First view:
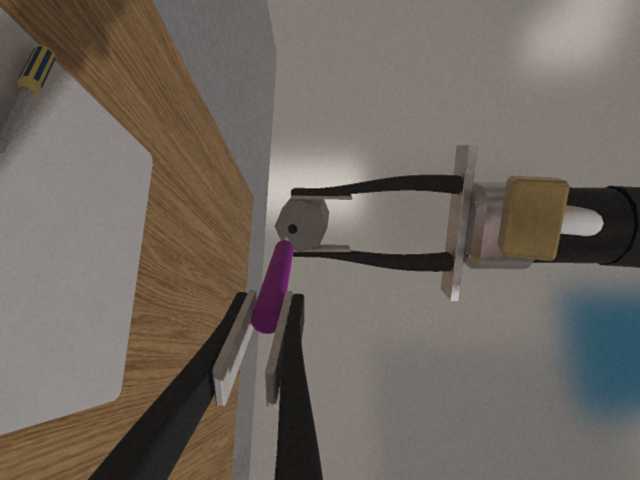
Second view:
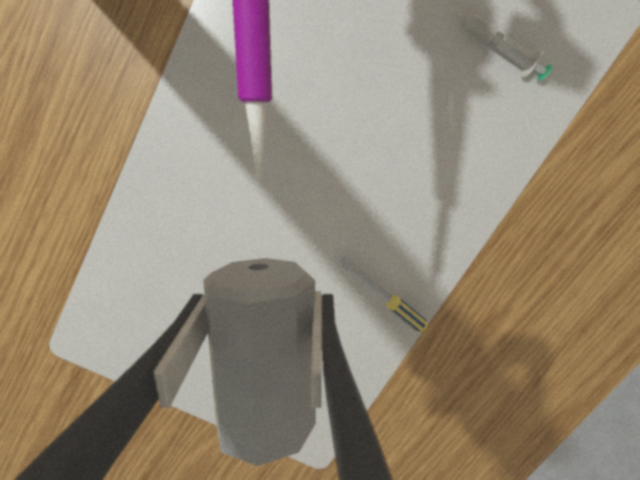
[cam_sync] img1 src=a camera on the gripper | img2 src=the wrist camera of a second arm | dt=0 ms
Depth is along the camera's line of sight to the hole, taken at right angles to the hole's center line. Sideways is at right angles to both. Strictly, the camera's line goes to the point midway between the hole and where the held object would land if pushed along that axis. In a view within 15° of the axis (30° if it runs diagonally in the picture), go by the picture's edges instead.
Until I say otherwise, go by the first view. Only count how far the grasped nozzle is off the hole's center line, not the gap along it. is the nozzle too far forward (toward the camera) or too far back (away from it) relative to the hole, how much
too far forward, 1 mm

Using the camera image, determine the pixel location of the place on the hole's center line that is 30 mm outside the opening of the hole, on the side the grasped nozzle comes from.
(286, 241)

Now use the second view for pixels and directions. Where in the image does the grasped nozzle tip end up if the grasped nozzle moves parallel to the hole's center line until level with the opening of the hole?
(263, 267)

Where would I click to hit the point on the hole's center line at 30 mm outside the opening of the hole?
(253, 170)

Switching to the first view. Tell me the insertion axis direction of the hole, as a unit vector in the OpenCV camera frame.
[0.04, -0.27, 0.96]

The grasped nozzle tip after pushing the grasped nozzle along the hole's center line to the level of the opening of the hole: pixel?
(292, 226)

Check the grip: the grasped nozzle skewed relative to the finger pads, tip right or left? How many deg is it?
3° left

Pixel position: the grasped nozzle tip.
(287, 237)

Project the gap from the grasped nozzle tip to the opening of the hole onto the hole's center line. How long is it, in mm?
27 mm

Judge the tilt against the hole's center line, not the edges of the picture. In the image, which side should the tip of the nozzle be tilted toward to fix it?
Right

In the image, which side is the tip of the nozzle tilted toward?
Left

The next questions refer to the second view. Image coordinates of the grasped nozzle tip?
(259, 179)

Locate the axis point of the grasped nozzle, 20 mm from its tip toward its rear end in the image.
(255, 107)

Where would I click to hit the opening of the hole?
(258, 266)

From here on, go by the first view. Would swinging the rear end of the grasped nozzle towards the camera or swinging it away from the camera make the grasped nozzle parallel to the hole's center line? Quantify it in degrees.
2° away

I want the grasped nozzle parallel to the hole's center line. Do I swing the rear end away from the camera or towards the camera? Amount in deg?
2° away

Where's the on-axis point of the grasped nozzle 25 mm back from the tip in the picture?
(283, 250)

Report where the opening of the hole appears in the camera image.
(292, 229)

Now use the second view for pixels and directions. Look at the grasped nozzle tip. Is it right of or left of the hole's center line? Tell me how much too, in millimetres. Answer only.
1 mm right
